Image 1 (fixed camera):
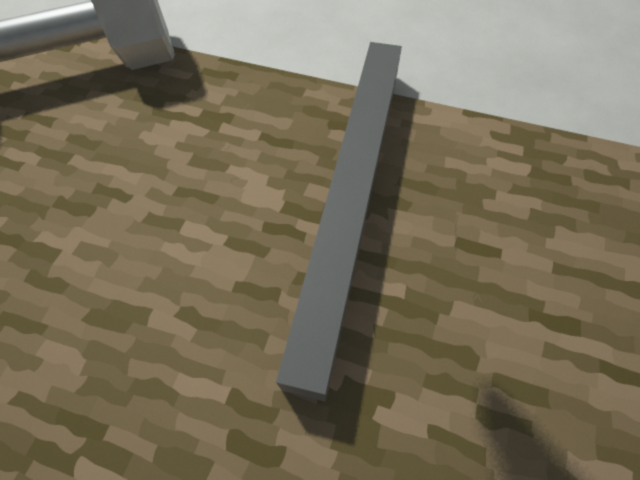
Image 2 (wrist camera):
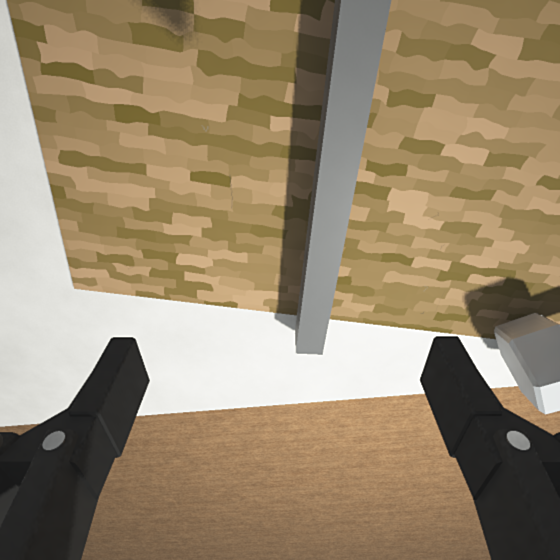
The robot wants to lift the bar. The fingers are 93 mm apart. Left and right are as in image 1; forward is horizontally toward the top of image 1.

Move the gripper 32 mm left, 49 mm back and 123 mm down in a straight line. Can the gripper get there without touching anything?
Yes.
